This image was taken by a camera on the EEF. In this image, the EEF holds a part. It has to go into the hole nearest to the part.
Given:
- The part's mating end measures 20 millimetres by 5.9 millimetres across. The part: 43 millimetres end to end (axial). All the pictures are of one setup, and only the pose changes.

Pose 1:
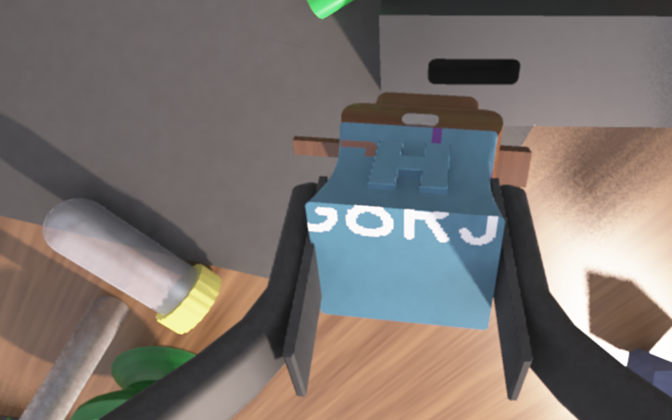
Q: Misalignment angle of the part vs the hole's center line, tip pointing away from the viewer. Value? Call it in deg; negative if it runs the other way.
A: 1
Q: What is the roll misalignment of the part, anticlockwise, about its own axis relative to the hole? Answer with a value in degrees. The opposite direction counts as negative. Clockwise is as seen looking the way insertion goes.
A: 0
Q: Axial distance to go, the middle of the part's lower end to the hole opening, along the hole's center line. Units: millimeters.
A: 15 mm

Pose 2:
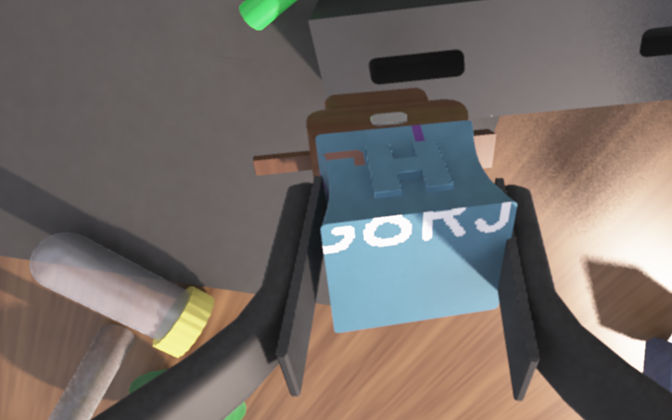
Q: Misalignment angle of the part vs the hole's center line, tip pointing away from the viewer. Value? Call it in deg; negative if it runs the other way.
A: -1
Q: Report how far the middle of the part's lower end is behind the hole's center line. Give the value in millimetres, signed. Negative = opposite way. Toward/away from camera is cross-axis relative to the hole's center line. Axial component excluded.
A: 3
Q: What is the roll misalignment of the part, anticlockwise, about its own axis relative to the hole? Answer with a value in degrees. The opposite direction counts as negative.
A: -7
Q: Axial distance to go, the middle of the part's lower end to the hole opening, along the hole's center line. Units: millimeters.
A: 12 mm

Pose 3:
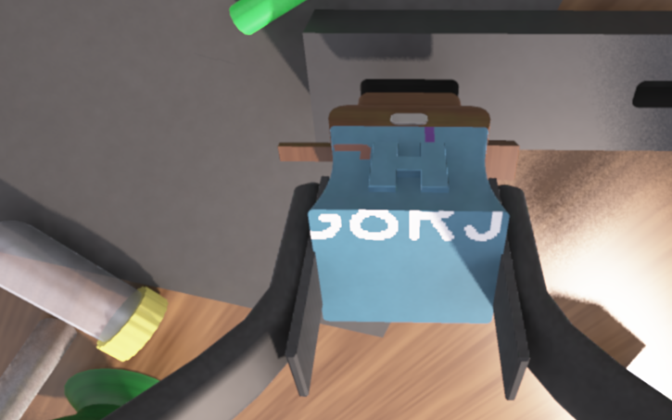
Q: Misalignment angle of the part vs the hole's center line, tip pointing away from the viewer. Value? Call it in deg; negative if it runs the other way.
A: 0
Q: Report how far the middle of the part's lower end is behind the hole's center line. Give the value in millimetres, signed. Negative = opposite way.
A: 0
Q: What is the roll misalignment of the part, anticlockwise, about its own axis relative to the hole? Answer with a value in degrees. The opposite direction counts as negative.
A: 0
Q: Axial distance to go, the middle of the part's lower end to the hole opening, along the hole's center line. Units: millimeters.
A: 5 mm

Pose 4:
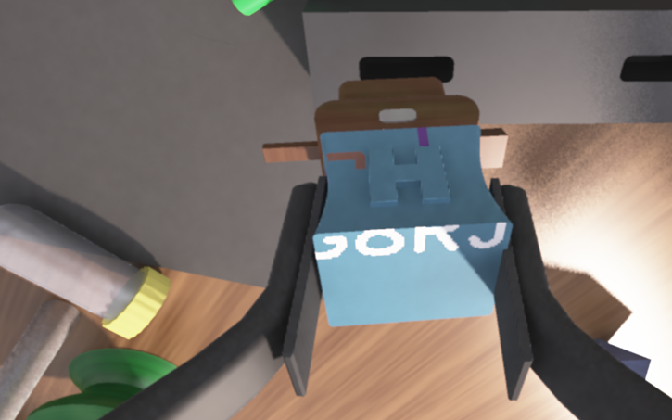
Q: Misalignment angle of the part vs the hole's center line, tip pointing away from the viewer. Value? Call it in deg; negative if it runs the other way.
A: -5
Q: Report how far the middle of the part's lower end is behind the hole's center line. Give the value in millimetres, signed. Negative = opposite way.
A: -1
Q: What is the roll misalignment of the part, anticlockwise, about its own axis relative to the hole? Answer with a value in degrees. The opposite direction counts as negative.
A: 0
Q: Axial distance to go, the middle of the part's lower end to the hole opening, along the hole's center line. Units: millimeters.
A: 11 mm

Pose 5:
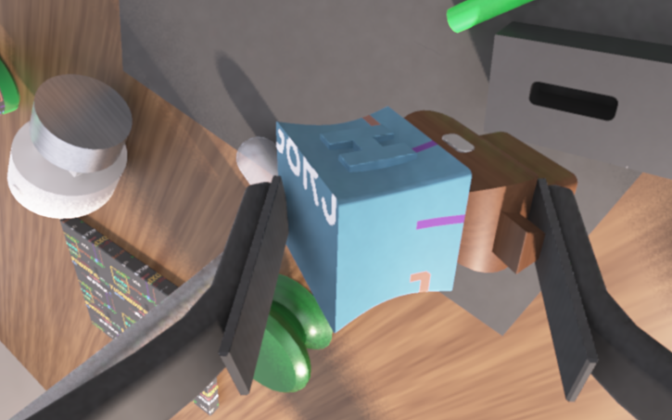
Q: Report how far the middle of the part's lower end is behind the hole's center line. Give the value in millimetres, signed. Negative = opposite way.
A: -3
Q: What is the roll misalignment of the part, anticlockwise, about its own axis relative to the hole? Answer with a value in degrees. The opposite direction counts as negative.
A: 0
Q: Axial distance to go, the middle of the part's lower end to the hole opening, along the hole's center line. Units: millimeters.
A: 38 mm

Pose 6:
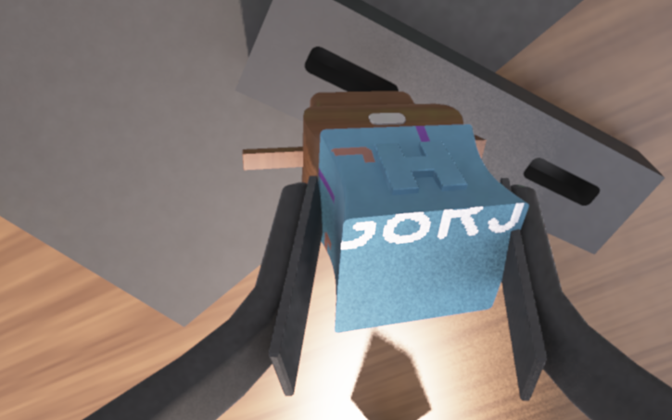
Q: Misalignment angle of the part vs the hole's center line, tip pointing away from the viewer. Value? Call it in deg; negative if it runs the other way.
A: -6
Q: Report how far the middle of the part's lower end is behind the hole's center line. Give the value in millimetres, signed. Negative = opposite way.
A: 1
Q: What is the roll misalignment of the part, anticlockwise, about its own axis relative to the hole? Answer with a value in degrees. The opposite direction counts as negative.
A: 22
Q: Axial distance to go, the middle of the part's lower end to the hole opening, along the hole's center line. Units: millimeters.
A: 10 mm

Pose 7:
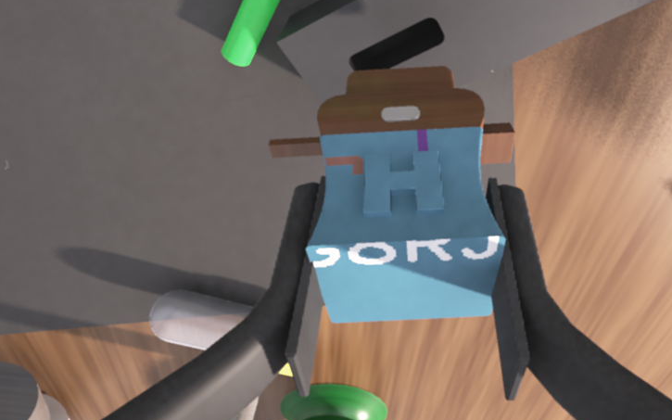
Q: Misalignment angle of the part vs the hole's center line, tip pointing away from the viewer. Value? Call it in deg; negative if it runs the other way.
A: -9
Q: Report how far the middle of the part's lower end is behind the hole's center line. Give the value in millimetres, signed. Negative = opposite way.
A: 2
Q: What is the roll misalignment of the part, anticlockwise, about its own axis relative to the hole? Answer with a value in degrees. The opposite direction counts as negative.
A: -25
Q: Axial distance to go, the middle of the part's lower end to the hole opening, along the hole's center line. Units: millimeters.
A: 10 mm

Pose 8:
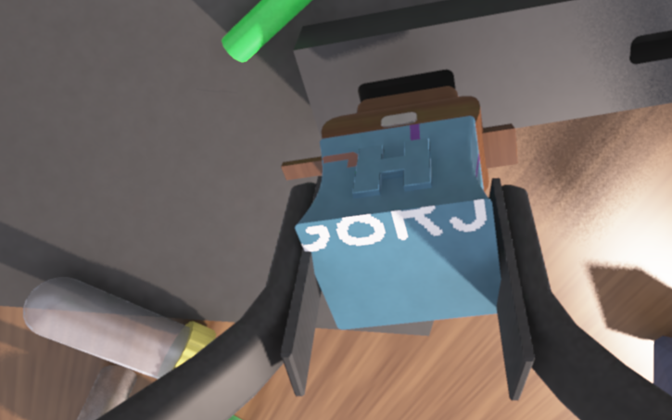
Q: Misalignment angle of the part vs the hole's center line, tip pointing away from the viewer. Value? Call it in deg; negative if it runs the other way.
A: 0
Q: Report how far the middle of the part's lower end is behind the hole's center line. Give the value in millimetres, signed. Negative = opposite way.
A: 0
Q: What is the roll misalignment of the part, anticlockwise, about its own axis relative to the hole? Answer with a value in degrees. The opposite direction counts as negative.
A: 1
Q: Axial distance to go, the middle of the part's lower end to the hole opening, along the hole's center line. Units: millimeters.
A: 7 mm
